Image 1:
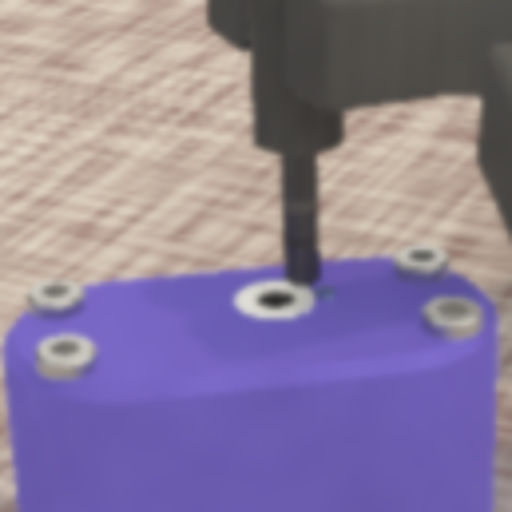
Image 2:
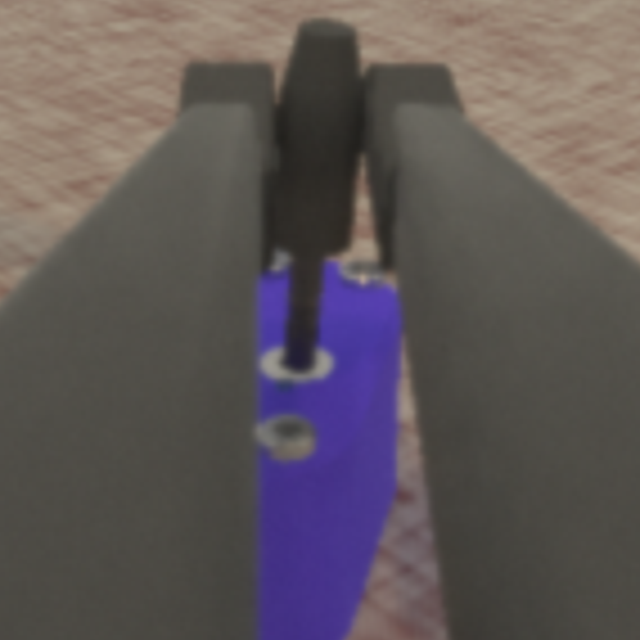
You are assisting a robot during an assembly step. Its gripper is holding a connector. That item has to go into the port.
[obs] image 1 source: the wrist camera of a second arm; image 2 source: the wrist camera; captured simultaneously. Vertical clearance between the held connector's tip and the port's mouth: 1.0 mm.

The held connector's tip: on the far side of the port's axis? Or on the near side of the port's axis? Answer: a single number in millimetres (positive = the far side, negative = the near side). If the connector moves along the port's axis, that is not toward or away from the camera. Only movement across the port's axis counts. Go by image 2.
-2.9
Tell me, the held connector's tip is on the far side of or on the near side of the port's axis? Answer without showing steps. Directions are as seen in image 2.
Near side
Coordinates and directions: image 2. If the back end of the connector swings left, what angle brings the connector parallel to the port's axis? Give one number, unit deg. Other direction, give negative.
3
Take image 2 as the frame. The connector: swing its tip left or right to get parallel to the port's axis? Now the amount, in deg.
Right, 3°
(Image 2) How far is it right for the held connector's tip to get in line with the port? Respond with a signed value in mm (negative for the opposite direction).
-0.2
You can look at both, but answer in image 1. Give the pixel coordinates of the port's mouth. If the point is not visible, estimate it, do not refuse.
(275, 300)
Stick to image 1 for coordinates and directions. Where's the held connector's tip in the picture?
(302, 282)
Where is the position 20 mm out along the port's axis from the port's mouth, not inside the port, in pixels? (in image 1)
(270, 98)
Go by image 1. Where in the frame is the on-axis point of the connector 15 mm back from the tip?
(298, 129)
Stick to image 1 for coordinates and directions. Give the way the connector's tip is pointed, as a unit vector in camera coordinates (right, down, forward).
[0.01, 0.96, 0.28]
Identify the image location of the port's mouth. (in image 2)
(296, 363)
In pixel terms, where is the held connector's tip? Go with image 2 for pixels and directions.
(298, 368)
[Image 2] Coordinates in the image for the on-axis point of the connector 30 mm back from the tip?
(323, 83)
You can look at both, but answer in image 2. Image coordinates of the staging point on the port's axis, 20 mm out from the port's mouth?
(299, 179)
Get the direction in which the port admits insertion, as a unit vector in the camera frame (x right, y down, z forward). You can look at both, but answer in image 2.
[-0.06, 0.95, 0.29]
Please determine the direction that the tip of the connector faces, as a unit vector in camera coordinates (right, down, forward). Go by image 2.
[-0.12, 0.95, 0.30]
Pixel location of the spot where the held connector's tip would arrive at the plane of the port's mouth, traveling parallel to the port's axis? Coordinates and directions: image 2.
(298, 377)
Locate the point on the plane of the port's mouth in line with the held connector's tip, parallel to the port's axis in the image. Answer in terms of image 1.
(302, 292)
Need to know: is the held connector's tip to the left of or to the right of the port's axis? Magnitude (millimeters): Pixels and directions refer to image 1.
Right, 2.5 mm
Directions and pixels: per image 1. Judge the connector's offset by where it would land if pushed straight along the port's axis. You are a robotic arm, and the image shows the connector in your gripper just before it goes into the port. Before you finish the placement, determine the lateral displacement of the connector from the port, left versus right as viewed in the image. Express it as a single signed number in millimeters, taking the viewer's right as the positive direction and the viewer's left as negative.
+2.5 mm
